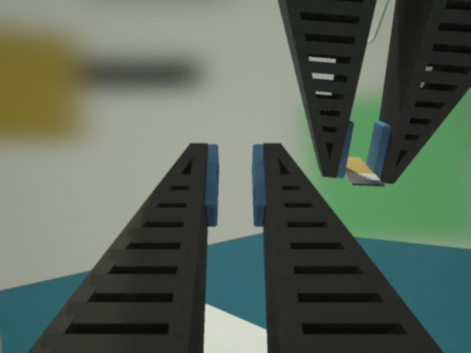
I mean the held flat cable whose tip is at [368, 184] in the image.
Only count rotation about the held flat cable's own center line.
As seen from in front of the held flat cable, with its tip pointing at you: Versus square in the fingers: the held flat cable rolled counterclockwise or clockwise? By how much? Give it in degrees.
Counterclockwise, 4°
